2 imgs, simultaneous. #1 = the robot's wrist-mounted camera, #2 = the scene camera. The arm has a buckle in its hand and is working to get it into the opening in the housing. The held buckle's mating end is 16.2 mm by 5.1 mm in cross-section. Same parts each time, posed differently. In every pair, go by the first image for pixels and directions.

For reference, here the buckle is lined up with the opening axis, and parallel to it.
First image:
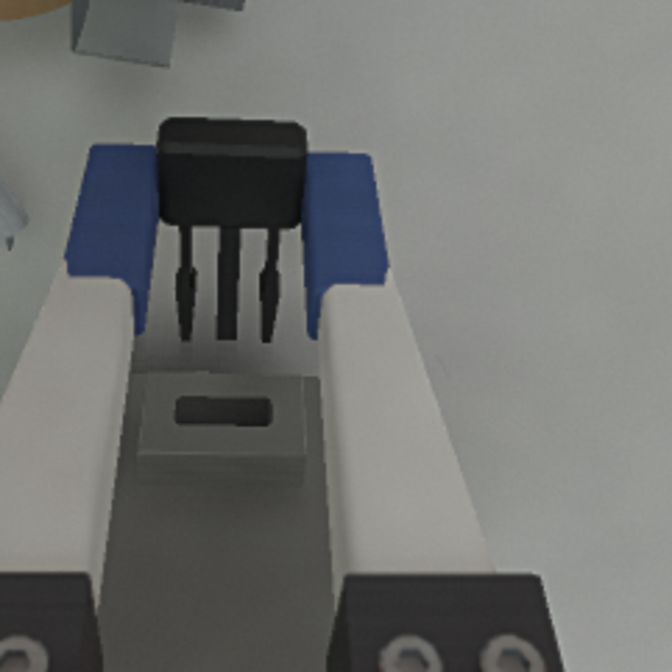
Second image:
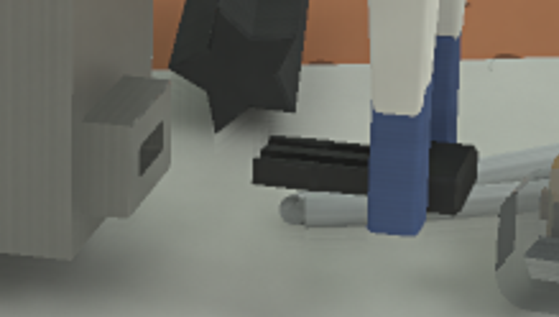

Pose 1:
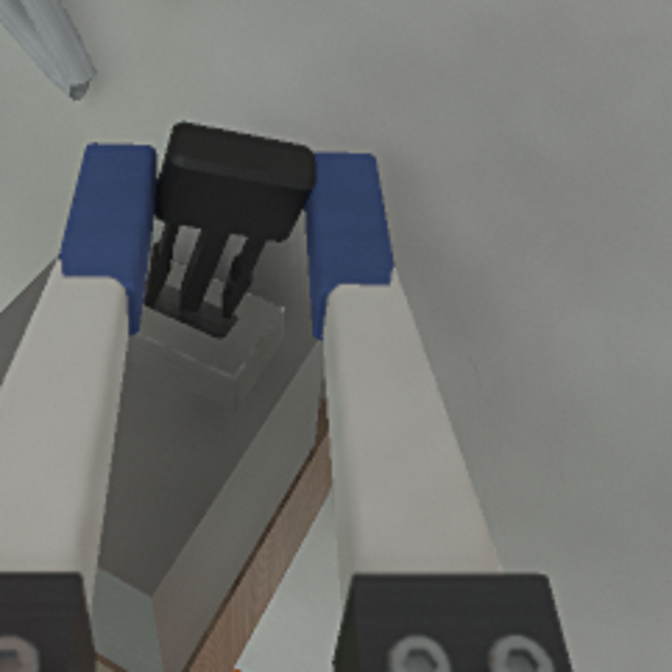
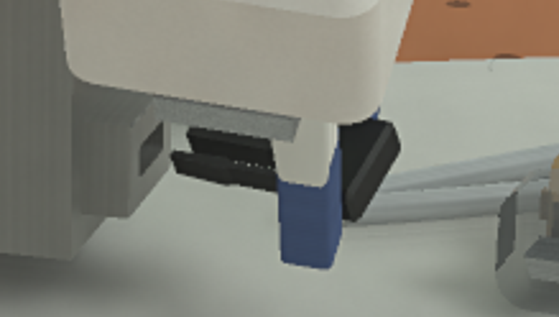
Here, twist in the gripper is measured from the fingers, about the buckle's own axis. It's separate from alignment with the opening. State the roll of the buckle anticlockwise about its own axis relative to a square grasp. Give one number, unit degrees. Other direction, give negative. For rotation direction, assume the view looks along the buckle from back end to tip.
-1
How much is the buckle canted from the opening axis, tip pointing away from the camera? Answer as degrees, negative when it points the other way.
11
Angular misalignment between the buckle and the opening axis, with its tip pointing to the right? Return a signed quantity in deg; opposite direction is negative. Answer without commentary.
-13

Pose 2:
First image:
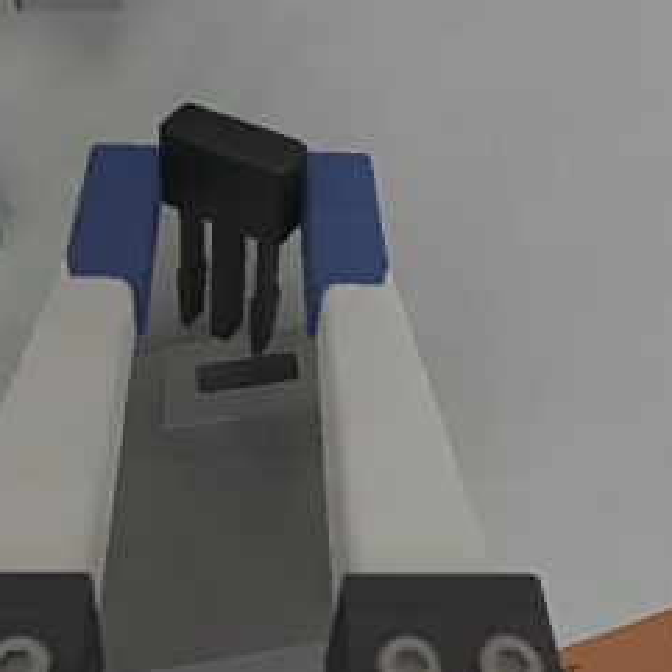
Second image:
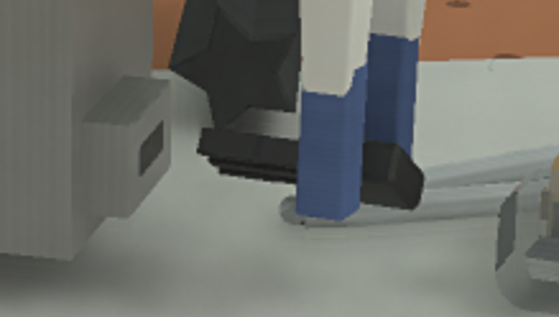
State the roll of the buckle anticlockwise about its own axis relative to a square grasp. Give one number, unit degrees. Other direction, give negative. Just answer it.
-28
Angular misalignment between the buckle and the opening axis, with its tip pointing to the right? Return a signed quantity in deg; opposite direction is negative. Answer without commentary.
-8

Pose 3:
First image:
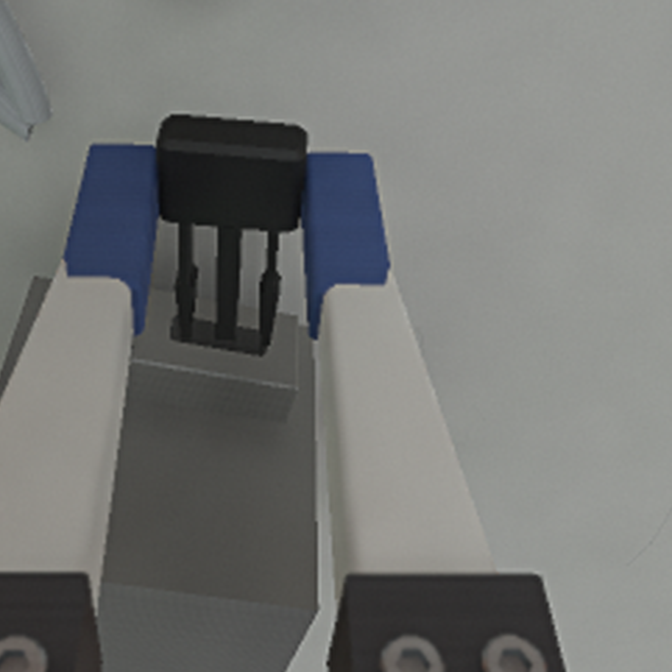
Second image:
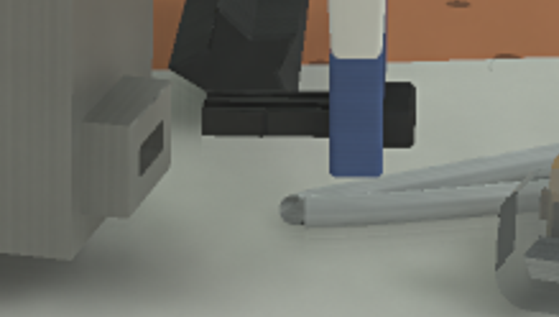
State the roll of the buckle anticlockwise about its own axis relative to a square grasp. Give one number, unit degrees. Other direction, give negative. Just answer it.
-5
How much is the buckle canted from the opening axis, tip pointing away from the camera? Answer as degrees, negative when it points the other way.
3
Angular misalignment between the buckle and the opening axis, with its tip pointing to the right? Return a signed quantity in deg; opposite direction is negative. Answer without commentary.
10
